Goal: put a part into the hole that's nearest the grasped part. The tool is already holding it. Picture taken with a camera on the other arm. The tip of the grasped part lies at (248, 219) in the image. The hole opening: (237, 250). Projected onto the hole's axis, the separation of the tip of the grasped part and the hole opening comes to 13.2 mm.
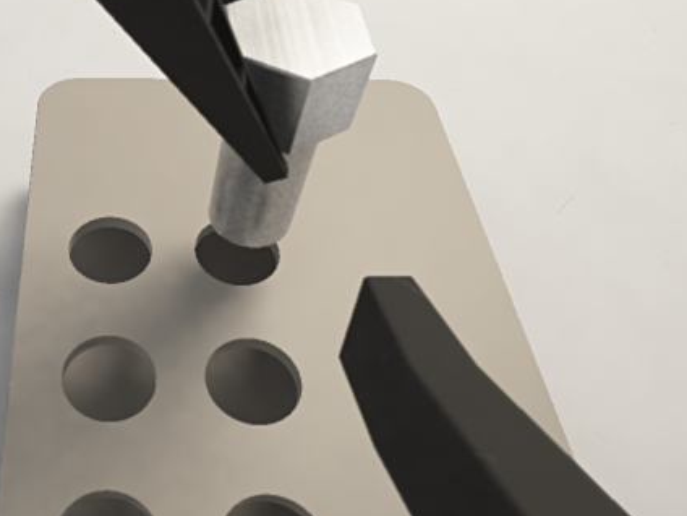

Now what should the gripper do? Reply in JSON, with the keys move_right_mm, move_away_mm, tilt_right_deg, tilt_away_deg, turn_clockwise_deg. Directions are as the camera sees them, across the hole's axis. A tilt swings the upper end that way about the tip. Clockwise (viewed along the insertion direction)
{"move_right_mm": -0.7, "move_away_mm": -0.1, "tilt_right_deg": 0, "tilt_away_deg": 0, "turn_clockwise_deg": 0}
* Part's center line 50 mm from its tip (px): (290, 58)
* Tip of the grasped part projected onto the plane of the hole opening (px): (239, 251)
